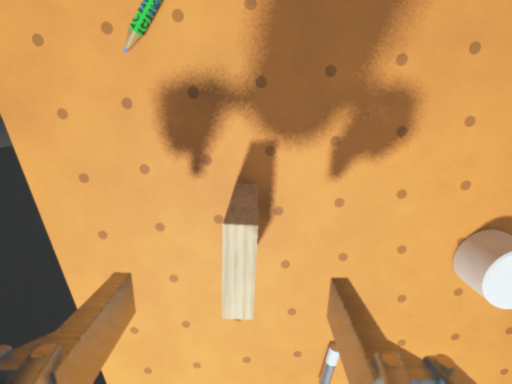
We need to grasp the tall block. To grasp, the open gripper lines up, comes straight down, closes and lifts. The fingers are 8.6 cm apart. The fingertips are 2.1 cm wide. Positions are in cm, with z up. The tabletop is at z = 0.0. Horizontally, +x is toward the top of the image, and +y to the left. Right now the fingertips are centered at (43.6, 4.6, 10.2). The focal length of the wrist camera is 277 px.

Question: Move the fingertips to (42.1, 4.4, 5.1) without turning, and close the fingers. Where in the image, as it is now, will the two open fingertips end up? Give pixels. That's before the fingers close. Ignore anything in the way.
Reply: (175, 261) and (310, 265)

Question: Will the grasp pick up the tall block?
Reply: Yes
